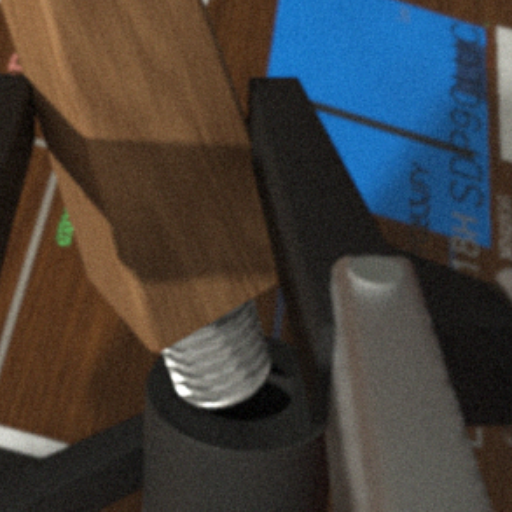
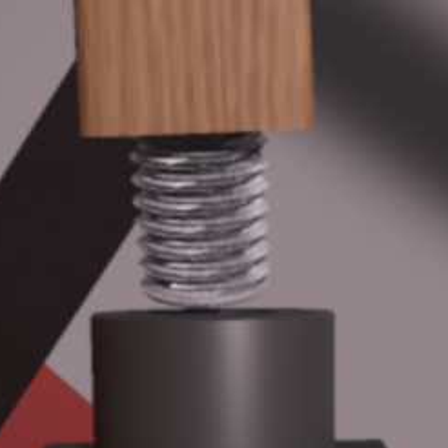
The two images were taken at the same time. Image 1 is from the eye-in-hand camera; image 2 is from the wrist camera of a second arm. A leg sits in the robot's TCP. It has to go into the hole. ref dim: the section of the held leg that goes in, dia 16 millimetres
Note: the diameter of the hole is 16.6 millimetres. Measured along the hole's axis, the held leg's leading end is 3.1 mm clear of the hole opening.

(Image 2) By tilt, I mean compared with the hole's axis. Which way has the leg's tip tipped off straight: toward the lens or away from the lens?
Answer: Away from the lens, by 18°.
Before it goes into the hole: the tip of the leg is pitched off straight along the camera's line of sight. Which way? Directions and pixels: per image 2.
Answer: Away from the lens
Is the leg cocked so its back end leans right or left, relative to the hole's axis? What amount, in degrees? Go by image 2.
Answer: Left, 2°
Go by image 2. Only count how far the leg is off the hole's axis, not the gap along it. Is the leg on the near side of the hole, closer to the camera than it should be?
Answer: Yes
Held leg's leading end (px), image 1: [223, 371]
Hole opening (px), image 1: [241, 386]
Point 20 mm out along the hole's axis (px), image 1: [247, 276]
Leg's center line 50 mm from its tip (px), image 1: [131, 101]
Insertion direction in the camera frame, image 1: [-0.02, 0.93, 0.36]
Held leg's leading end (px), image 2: [204, 286]
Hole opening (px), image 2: [212, 311]
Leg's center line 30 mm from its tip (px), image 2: [193, 22]
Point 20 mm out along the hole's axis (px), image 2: [210, 146]
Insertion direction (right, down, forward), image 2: [0.01, 0.99, 0.16]
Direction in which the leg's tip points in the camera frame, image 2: [0.04, 0.89, 0.45]
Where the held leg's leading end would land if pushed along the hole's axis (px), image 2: [205, 312]
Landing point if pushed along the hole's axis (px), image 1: [222, 388]
